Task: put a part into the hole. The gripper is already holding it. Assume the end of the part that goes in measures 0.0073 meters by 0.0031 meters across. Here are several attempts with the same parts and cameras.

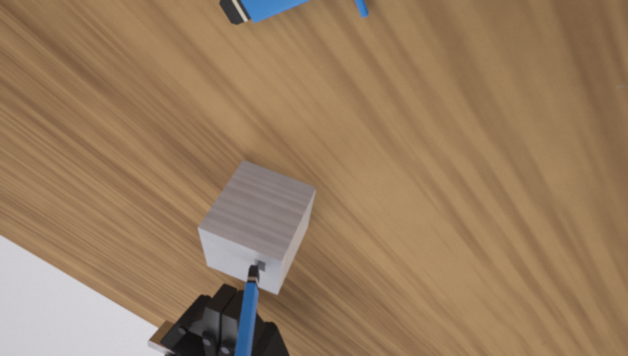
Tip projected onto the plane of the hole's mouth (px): (257, 262)
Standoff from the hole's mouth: 2.1 mm

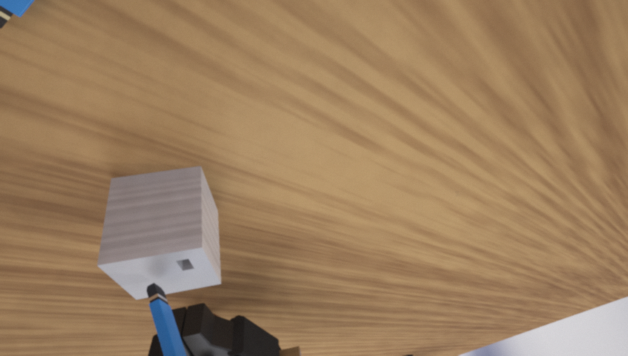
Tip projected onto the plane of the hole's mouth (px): (154, 277)
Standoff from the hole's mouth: 3.3 mm
